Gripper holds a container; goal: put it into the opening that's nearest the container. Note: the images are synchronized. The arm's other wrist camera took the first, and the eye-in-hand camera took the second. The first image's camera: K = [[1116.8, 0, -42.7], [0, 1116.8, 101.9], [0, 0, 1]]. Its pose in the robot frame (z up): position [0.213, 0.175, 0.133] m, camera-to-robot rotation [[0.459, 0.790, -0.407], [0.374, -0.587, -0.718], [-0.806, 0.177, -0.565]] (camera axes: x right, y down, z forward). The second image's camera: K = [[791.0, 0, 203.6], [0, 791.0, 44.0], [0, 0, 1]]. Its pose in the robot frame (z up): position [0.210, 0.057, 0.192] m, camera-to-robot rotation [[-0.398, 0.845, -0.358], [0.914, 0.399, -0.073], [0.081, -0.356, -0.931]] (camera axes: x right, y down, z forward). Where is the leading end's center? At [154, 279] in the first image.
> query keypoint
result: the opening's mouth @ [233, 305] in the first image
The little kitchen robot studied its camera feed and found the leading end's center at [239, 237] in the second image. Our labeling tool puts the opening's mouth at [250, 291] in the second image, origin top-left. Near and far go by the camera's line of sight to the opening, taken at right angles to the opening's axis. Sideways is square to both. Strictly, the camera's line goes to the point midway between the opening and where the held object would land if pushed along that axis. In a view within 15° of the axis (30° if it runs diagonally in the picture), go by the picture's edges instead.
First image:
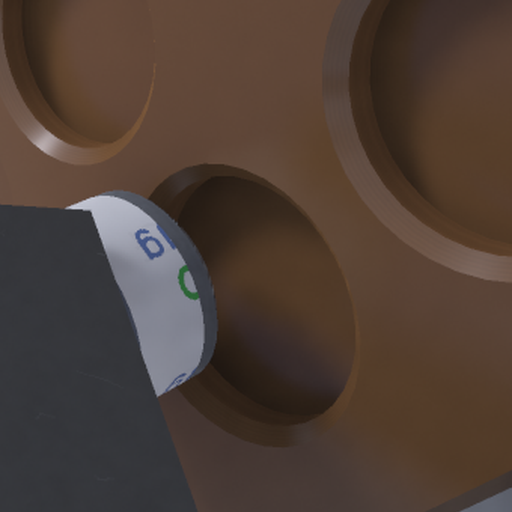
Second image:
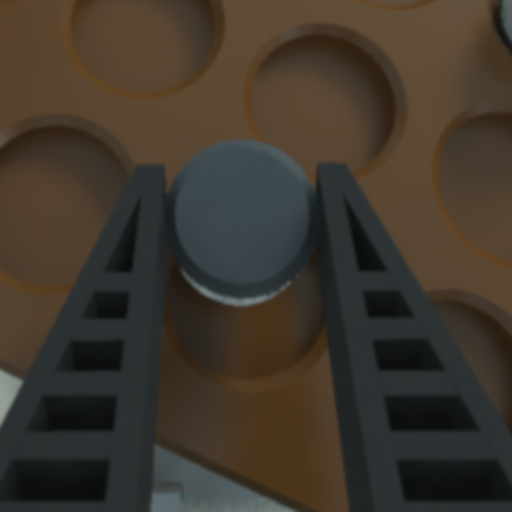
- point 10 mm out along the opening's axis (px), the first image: [178, 328]
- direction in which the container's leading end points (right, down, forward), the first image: [0.82, -0.27, 0.51]
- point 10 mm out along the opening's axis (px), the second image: [257, 288]
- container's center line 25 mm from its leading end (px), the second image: [241, 217]
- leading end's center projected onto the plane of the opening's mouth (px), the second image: [236, 239]
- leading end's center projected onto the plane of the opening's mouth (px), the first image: [172, 272]
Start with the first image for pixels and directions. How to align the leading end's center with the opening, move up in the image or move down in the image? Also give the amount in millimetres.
down, 6.6 mm
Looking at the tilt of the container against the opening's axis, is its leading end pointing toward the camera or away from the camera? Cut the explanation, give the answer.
toward
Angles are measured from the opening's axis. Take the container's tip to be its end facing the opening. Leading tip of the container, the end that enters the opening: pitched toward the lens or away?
Toward the lens
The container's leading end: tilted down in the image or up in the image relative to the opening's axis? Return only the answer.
up
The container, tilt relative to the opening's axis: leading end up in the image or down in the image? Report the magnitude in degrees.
up, 3.6°
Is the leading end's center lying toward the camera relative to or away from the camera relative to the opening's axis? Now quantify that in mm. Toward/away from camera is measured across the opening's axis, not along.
away, 8.0 mm
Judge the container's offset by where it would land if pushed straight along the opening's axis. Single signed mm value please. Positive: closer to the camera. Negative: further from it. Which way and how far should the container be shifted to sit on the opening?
8.0
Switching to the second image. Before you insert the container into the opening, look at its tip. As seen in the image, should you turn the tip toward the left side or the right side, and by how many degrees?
The left side, 6.1 degrees
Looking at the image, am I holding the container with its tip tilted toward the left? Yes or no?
No
